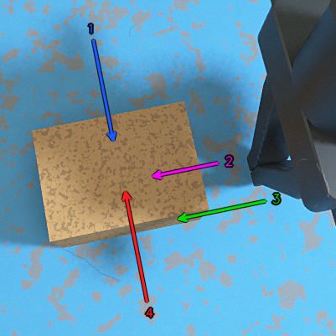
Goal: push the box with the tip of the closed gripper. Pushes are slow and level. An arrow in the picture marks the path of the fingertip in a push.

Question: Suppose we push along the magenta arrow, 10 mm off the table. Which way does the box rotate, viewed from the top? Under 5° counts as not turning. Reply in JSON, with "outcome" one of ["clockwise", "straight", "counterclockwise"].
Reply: {"outcome": "straight"}
